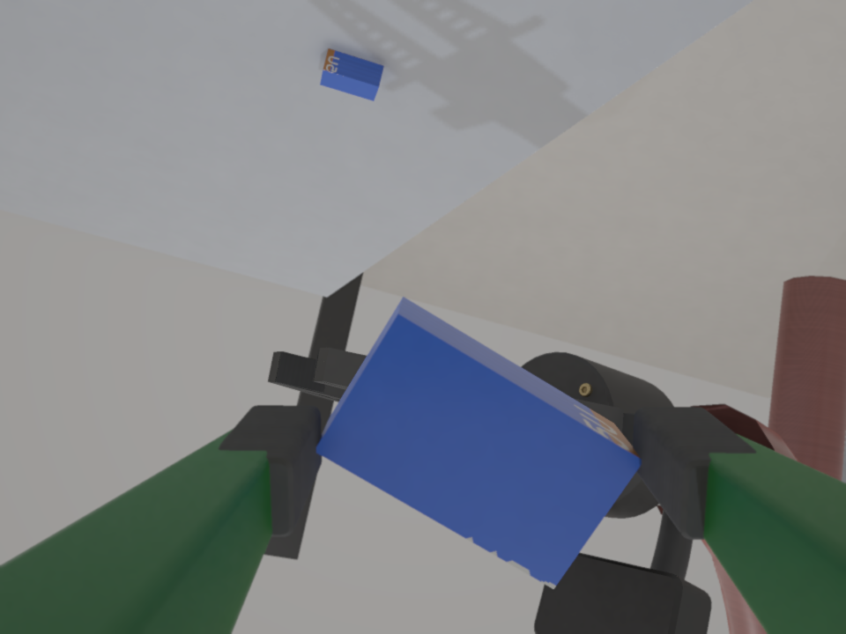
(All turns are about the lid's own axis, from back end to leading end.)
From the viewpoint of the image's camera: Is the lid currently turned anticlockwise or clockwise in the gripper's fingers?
clockwise
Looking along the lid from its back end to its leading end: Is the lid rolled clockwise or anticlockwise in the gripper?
clockwise
